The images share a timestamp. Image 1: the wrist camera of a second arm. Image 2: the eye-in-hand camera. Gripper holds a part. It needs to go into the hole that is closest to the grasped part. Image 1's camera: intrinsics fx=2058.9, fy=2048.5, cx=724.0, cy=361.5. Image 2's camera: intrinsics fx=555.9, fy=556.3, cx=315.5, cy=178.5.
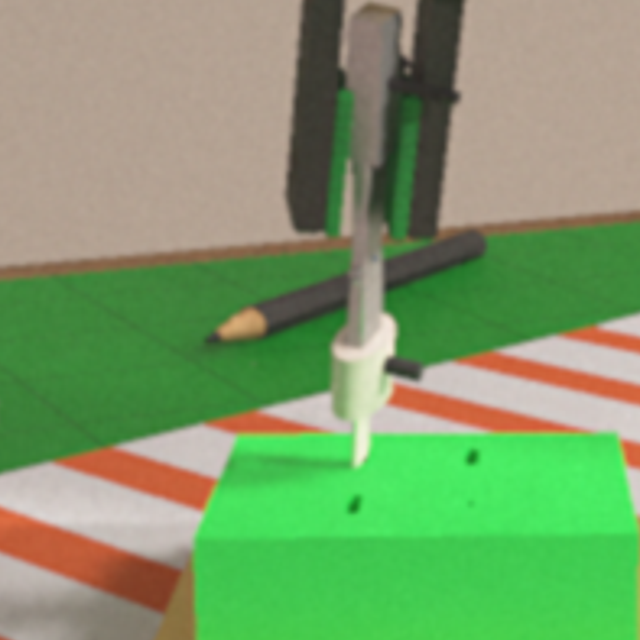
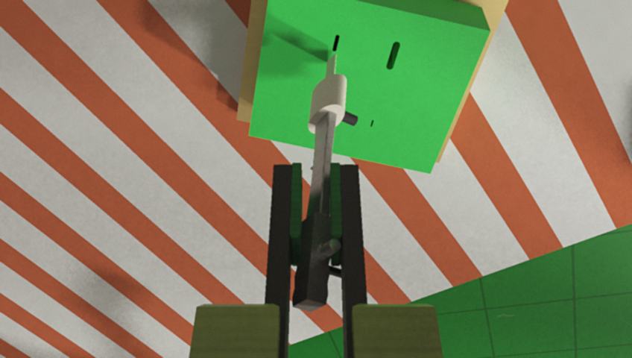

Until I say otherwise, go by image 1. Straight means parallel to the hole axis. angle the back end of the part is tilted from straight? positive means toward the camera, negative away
+18°

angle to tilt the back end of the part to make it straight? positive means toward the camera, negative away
-18°

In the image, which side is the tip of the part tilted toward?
Left

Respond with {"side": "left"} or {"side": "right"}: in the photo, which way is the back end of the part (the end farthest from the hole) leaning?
{"side": "right"}

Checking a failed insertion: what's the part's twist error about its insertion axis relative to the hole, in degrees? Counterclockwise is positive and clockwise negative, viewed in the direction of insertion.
-21°

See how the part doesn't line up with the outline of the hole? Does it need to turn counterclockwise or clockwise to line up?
counterclockwise

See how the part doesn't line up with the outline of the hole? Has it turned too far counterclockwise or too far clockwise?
clockwise

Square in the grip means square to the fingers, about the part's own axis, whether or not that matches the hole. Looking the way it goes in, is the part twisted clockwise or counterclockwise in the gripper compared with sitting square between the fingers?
It's twisted clockwise in the gripper.

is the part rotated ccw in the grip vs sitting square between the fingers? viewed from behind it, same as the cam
no

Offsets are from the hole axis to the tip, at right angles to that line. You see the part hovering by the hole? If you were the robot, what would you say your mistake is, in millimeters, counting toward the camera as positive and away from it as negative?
+4.0 mm
